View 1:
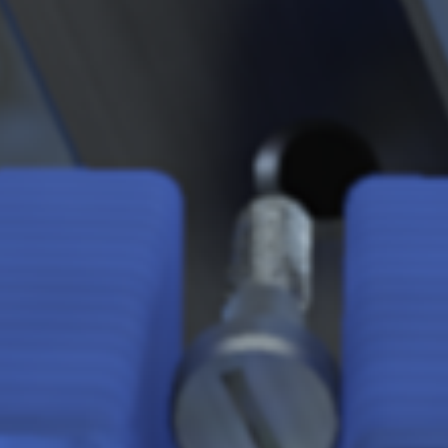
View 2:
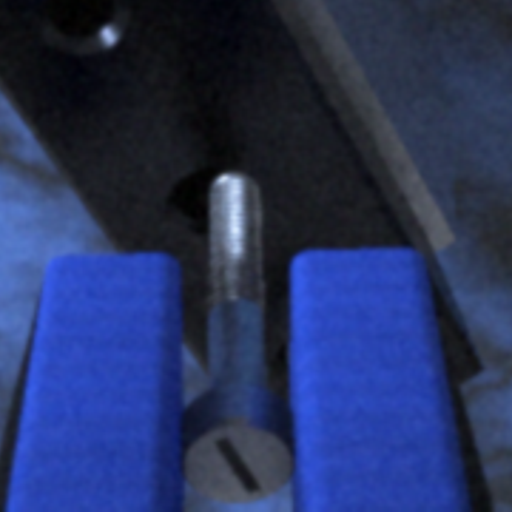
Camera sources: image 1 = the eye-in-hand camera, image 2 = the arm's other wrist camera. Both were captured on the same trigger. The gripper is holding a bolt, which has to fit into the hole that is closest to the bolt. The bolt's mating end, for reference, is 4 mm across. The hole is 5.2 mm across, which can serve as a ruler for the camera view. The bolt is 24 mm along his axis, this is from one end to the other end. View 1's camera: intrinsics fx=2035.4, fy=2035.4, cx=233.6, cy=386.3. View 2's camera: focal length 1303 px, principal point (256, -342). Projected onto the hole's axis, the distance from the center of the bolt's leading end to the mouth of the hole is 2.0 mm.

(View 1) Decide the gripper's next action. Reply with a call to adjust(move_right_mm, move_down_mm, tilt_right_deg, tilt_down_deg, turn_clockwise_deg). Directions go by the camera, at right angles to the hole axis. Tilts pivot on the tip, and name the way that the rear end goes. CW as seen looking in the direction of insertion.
adjust(2.1, -2.4, -10, -1, 0)
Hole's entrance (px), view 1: (319, 180)
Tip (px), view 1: (272, 231)
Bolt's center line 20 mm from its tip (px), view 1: (258, 386)
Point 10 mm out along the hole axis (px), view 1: (279, 242)
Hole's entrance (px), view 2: (206, 201)
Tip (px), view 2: (235, 191)
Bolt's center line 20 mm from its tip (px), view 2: (237, 414)
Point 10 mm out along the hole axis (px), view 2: (228, 298)
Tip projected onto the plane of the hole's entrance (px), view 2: (230, 174)
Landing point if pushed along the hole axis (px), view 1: (280, 219)
